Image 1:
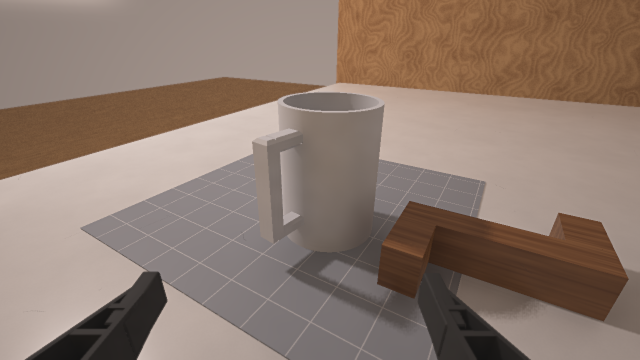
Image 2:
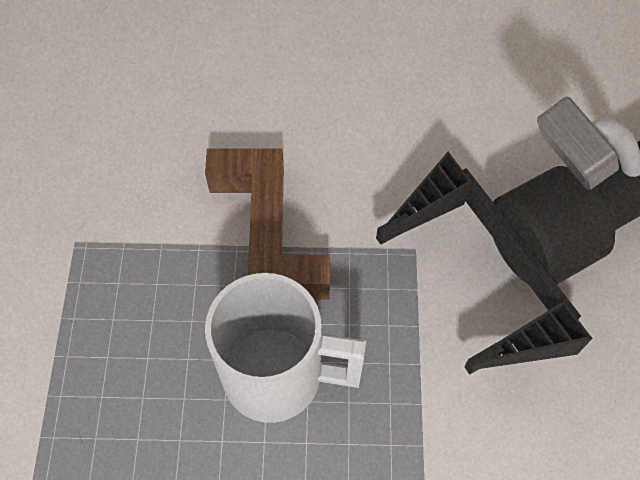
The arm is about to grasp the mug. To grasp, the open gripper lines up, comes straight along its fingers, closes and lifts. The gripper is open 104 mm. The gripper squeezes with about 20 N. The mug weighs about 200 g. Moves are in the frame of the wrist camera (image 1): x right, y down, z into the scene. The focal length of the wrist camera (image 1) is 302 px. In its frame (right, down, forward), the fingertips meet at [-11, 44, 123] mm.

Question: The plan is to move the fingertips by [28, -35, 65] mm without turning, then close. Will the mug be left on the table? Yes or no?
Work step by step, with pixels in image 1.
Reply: Open fingertips: [263, 193] and [430, 194]
Their height above the table: 47 mm
Way in: a finger hits the mug at [258, 189].
Answer: Yes

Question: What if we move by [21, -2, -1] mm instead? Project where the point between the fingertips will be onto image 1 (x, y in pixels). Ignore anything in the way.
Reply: [344, 282]

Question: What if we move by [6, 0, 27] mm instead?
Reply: [310, 268]
